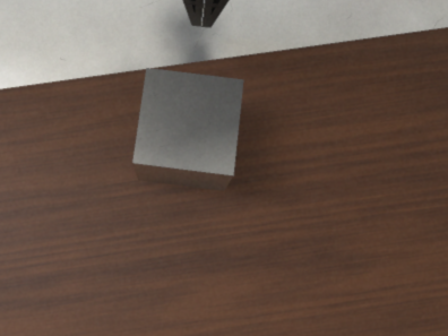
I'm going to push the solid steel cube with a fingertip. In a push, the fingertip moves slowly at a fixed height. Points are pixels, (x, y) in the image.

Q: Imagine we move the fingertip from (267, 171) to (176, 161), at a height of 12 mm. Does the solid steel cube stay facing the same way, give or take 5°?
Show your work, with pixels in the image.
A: In the image, it goes mostly left.
The center of mass is at (187, 133).
The push's line passes below the center of mass.
Pushing left, below the center of mass, turns it clockwise.
Answer: No.
